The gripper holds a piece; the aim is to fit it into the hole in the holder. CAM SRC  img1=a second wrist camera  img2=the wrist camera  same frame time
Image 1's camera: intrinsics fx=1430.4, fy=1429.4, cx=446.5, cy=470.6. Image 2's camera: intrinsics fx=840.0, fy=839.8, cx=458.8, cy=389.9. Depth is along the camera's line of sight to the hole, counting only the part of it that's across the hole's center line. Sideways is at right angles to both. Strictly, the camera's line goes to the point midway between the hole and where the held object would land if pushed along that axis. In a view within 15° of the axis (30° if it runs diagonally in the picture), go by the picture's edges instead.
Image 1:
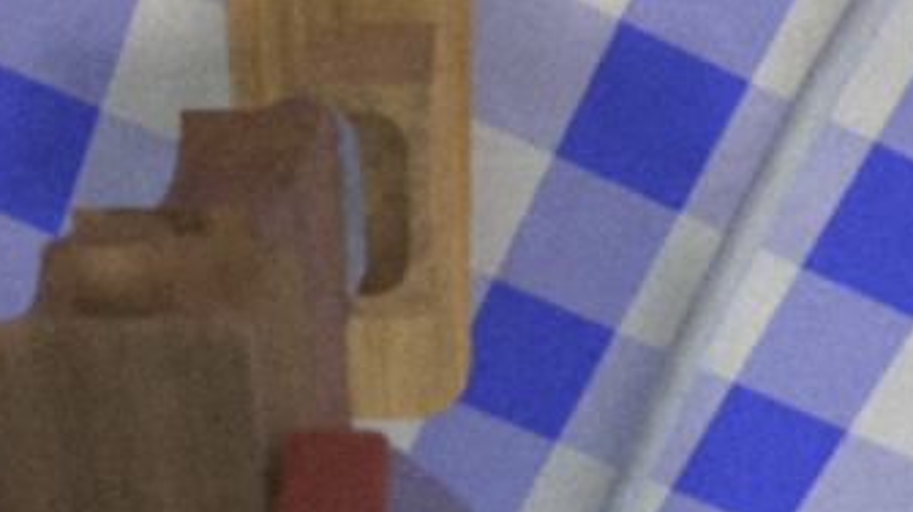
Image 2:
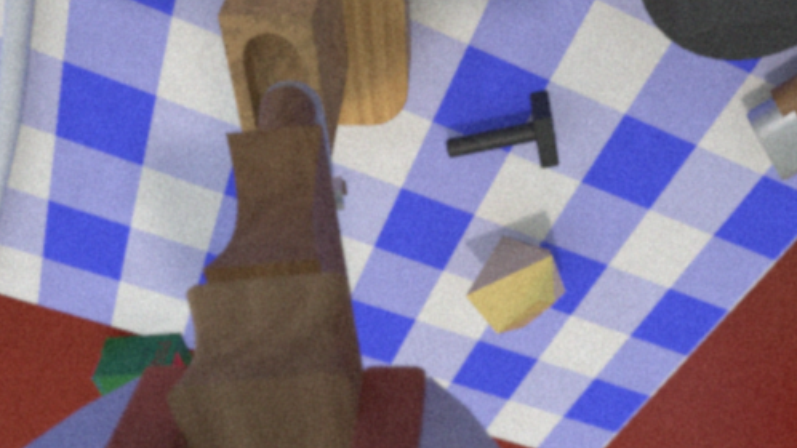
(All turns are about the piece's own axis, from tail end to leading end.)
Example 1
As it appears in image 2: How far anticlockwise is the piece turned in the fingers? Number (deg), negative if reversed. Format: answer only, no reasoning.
2
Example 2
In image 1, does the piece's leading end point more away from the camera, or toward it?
away
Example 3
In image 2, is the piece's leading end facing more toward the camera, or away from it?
away
